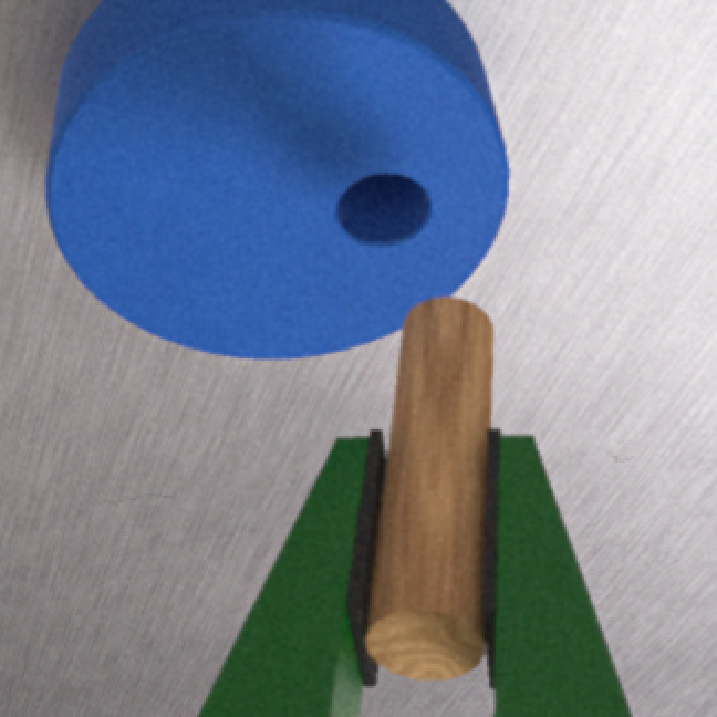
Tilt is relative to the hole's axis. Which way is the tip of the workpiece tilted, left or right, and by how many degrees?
Right, 10 degrees
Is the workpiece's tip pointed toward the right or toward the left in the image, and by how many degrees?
Toward the right, 10°
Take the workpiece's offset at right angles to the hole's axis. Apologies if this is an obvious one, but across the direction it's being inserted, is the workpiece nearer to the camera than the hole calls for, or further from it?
further
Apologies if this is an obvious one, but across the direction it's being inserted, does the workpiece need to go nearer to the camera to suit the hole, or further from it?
nearer
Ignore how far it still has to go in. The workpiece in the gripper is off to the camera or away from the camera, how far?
Away from the camera, 5.2 mm.
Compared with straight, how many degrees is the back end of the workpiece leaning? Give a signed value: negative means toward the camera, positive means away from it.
-7°
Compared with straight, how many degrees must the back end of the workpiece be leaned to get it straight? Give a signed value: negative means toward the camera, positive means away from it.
+7°
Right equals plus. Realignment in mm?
-5.7 mm
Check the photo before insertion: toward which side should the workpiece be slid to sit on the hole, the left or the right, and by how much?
The left, 5.7 mm
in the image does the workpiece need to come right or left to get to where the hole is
left
